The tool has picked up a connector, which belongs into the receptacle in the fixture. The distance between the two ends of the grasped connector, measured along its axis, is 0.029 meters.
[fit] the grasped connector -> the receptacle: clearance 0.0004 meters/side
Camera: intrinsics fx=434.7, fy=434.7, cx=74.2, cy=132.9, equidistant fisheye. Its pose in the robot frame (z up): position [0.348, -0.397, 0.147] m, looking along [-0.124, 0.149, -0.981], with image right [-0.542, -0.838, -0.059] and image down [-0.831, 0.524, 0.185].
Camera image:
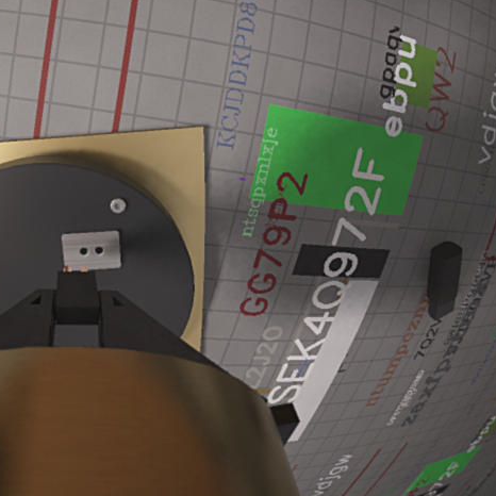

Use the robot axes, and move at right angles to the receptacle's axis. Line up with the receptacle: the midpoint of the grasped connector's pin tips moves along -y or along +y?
-y
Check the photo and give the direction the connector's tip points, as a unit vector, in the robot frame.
[0.01, 0.08, -1.00]
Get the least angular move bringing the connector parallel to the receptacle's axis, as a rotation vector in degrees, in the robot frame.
[-5, 0, 0]
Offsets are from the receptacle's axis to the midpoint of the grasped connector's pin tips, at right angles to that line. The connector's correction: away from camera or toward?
Toward the camera.
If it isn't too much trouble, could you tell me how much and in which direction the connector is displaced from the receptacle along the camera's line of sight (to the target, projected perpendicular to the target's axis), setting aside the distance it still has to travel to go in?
2.1 mm away from the camera
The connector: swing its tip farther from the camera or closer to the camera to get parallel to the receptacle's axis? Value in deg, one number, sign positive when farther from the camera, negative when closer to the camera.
-2
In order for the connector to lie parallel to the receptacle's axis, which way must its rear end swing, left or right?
Left
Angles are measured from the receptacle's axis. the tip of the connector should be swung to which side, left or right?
right
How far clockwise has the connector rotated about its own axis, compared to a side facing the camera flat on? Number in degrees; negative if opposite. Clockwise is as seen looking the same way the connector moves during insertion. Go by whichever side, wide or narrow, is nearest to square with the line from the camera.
3
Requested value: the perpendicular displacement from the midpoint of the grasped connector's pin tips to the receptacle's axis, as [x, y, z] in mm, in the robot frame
[-1.1, -4.9, 0.0]
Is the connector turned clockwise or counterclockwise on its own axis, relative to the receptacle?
Clockwise
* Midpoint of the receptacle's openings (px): x=91, y=251
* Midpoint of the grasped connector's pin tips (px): x=75, y=268
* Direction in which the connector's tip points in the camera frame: [-0.01, -0.15, 0.99]
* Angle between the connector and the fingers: 11 deg
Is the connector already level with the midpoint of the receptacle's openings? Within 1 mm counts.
No
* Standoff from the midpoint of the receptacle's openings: 8.9 mm
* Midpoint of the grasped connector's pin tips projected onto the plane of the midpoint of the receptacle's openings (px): x=77, y=255
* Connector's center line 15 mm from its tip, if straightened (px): x=72, y=292
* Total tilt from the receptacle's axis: 5 deg
